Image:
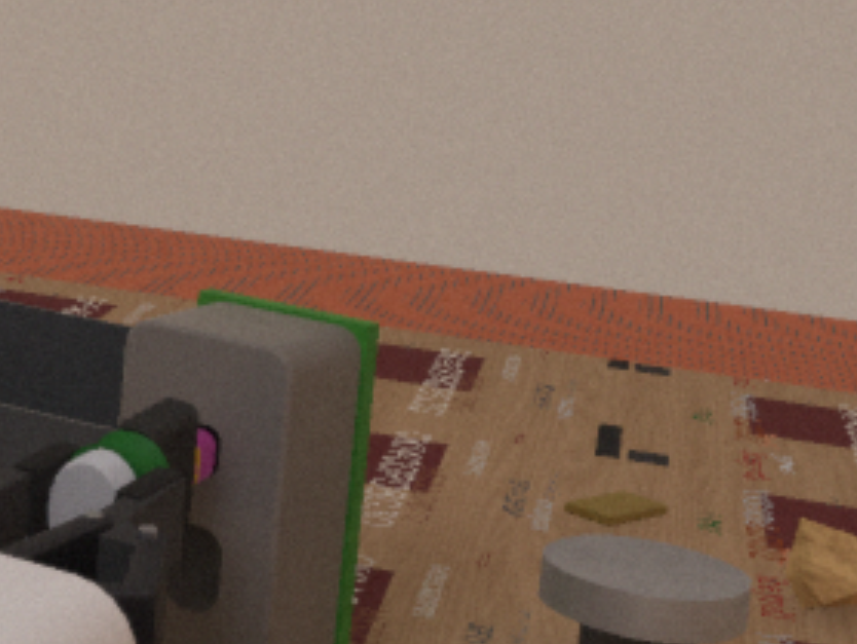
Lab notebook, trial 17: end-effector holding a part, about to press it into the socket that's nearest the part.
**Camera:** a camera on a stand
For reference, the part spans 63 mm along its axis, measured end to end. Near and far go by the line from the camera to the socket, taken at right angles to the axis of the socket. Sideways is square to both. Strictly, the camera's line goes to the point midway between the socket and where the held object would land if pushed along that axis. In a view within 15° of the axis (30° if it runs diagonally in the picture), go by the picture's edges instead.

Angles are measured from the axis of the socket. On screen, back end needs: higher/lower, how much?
Higher, 6°
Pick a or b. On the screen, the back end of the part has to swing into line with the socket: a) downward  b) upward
b
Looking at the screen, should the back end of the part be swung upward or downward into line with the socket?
upward
